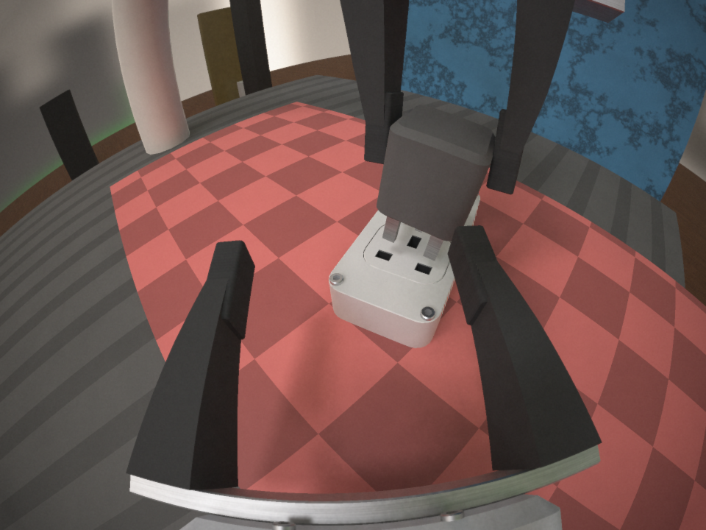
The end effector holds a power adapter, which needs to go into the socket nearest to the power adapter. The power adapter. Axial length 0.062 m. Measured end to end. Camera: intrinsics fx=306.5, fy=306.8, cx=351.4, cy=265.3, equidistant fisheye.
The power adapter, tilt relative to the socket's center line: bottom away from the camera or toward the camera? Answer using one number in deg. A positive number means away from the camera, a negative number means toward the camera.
3

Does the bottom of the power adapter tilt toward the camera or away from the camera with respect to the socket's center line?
Away

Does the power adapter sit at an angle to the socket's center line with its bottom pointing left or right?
Left

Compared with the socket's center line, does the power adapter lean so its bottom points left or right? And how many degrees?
8° left

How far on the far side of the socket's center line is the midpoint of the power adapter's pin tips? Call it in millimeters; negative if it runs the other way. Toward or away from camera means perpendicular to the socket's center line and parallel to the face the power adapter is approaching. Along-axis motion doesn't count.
0.7
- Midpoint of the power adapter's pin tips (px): (415, 235)
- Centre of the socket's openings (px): (409, 250)
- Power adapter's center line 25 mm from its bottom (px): (427, 198)
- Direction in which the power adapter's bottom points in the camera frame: [-0.08, 0.63, 0.78]
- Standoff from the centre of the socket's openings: 10.1 mm
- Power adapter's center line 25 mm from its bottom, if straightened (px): (420, 195)
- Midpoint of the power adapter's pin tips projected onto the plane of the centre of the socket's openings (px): (413, 250)
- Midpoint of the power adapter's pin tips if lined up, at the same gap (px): (411, 236)
